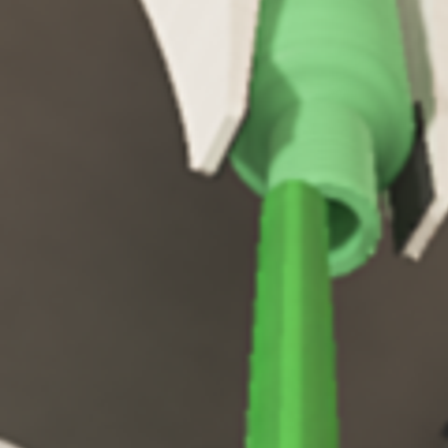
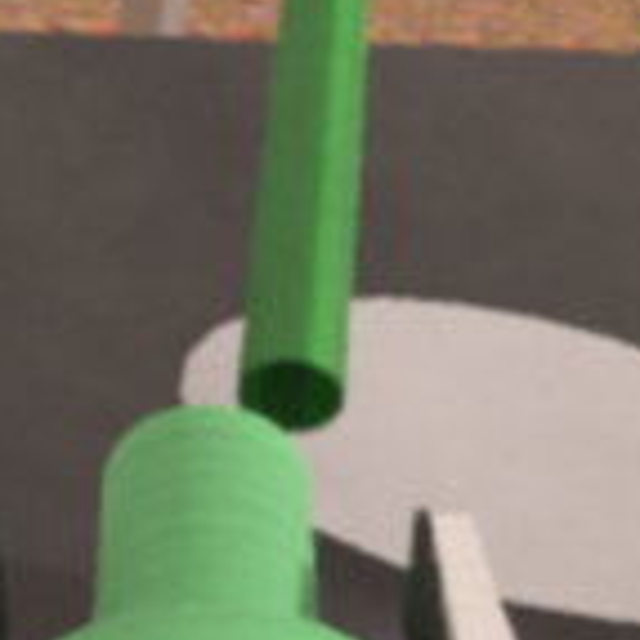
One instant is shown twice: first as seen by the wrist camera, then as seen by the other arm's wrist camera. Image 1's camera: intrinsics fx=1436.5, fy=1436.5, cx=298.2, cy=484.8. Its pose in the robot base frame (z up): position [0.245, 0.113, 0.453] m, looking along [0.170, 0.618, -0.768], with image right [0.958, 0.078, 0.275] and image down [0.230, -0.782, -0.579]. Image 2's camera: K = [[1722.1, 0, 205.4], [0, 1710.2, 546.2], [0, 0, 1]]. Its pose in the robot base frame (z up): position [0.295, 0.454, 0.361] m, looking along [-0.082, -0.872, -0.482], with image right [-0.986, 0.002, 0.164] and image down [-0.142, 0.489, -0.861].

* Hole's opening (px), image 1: (323, 231)
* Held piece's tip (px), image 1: (294, 209)
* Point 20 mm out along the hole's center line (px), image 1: (326, 294)
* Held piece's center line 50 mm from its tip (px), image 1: (293, 329)
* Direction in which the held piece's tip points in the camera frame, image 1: [0.00, -0.50, 0.87]
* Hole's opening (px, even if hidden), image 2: (205, 484)
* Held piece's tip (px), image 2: (290, 396)
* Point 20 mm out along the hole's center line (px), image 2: (205, 365)
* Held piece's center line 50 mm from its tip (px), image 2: (317, 90)
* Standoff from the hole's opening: 7.1 mm
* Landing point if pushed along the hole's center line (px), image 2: (293, 440)
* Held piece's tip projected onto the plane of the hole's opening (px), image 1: (294, 188)
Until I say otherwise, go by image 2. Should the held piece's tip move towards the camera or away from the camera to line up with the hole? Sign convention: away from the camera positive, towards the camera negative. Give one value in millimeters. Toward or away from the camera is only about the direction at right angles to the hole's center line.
5.0
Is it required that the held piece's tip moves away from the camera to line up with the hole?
Yes
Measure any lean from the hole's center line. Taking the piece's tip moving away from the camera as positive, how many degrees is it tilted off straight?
9.7°
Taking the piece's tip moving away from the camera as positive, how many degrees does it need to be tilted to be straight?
-9.7°
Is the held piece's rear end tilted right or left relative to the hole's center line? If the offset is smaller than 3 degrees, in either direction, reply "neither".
Right
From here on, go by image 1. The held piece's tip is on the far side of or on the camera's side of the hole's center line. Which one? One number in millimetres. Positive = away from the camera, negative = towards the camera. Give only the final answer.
-8.5
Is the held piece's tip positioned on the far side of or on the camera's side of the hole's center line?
Camera's side
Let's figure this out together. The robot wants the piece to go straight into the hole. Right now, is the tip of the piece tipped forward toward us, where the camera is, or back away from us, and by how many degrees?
Back away from us, 11.2 degrees.
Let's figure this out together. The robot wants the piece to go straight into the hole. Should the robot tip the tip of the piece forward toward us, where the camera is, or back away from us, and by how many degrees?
Forward toward us, 11.2 degrees.
